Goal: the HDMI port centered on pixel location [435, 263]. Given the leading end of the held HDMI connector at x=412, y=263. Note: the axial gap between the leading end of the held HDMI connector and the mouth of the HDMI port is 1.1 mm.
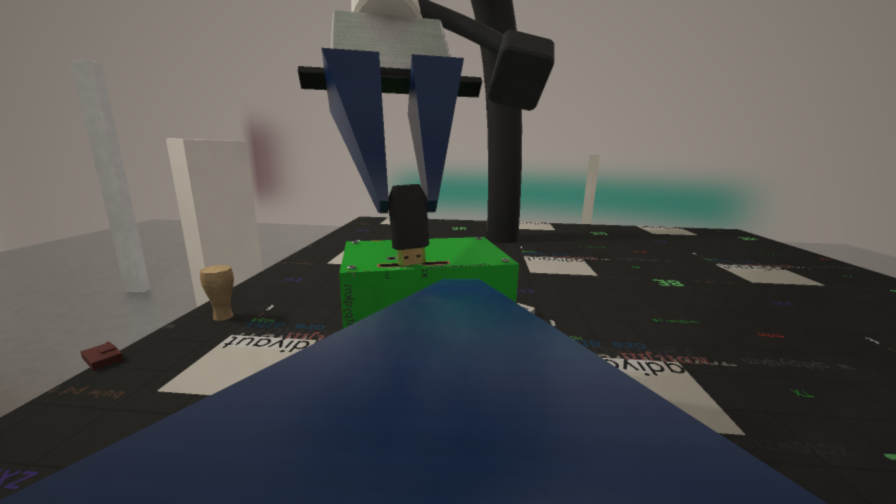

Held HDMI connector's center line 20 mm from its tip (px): x=409, y=225
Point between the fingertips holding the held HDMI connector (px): x=408, y=207
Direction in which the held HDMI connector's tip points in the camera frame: [0.05, 0.96, 0.28]
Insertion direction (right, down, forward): [-0.02, 0.96, 0.27]
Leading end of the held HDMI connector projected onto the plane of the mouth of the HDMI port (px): x=412, y=265
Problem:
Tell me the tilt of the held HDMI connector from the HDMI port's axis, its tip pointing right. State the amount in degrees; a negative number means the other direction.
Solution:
+3.8
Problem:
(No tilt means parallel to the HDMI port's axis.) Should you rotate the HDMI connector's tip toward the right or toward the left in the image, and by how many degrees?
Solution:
Toward the left, 3.8°
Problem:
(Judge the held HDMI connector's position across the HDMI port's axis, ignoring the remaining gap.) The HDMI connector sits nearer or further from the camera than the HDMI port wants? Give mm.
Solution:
Nearer, 4.1 mm.
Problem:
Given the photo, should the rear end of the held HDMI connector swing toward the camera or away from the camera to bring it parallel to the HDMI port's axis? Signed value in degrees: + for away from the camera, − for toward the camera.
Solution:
+0.3
